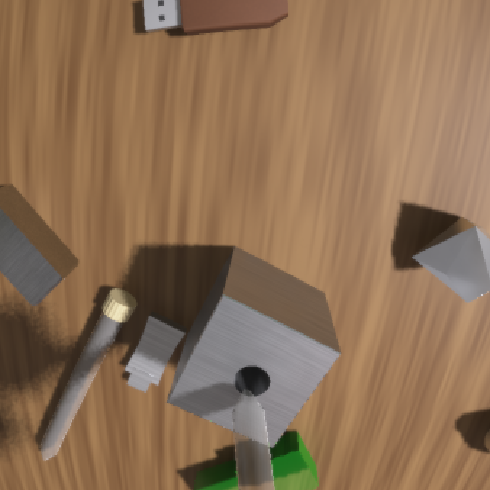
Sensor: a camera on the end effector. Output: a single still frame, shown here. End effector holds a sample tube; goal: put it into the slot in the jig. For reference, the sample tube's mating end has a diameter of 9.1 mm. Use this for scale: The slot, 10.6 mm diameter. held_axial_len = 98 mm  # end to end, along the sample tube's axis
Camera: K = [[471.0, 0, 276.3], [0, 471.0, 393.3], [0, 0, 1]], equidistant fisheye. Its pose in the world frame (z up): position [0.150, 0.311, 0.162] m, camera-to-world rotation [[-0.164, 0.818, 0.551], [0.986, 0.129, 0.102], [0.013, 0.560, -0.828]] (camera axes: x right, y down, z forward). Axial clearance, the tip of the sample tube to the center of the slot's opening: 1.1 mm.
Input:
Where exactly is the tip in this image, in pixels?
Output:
(246, 391)

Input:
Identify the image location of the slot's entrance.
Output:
(251, 381)

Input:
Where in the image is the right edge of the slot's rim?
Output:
(270, 382)

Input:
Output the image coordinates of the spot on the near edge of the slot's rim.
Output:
(253, 365)

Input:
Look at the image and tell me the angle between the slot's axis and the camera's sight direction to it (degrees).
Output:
33

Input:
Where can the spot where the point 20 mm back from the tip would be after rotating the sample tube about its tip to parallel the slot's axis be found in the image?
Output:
(243, 434)

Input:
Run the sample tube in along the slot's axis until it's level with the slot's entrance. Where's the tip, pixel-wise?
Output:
(246, 389)

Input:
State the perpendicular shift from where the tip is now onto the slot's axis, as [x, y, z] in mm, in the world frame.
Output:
[-3.1, 1.2, 0.0]

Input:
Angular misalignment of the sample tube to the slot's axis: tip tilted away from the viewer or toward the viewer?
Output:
Toward

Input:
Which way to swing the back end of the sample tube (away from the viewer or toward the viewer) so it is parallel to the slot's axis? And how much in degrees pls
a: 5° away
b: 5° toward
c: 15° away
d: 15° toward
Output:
d

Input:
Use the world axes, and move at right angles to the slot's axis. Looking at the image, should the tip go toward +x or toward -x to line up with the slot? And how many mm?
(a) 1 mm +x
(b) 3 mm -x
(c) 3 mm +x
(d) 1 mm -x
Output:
b

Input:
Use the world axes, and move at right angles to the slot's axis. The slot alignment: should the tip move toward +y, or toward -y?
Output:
+y

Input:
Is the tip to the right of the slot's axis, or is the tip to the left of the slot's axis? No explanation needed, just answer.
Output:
Left

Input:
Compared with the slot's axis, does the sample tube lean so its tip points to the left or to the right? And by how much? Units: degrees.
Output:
7° left

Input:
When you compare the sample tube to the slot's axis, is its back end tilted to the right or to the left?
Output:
Right

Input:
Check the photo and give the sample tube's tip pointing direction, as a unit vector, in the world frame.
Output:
[-0.24, -0.15, -0.96]

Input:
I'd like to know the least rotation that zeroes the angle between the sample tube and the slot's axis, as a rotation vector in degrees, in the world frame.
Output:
[9, -14, 0]
